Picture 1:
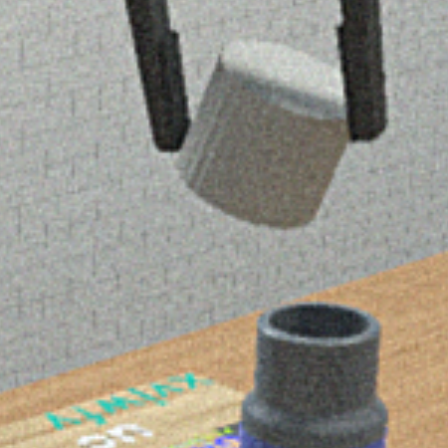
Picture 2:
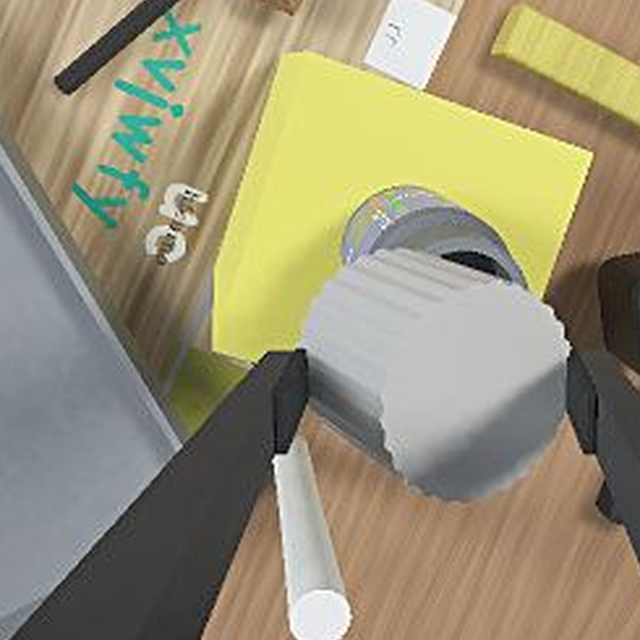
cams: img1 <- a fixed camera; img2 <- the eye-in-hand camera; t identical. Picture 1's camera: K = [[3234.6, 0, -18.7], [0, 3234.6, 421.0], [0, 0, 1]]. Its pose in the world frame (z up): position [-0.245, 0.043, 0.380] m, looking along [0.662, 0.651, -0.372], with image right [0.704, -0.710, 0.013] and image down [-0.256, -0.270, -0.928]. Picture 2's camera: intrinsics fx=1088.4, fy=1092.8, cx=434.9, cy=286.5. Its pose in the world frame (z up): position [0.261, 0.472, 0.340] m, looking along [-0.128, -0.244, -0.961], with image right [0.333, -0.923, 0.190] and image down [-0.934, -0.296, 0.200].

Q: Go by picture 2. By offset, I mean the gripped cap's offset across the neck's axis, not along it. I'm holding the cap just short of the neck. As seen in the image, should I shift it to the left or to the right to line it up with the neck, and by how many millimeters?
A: To the right, 16.9 mm

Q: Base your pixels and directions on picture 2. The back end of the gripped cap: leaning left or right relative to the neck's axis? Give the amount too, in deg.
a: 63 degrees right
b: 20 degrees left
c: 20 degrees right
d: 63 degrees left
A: c

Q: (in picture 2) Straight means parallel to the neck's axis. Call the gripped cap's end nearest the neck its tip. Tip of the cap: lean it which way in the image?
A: Right
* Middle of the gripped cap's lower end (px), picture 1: [246, 187]
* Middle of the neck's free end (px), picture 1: [319, 321]
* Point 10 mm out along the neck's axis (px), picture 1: [321, 274]
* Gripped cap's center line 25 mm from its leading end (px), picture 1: [292, 80]
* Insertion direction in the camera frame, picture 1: [-0.01, 0.93, 0.37]
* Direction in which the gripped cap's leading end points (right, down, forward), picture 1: [-0.32, 0.80, 0.50]
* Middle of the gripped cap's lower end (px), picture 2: [388, 346]
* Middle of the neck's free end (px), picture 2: [462, 308]
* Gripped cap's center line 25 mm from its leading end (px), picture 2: [481, 393]
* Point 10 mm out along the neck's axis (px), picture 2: [475, 321]
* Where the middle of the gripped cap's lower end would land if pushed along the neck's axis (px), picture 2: [366, 308]
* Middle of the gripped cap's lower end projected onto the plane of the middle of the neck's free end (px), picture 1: [240, 307]

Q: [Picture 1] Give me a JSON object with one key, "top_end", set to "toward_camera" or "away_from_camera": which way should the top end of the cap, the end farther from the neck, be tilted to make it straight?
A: {"top_end": "away_from_camera"}

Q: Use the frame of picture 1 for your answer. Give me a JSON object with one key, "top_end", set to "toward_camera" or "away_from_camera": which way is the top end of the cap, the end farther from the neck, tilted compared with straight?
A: {"top_end": "toward_camera"}

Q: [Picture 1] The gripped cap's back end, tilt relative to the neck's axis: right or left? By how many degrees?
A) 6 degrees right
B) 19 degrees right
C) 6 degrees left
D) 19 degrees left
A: B

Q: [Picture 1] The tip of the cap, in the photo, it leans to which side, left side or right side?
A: left
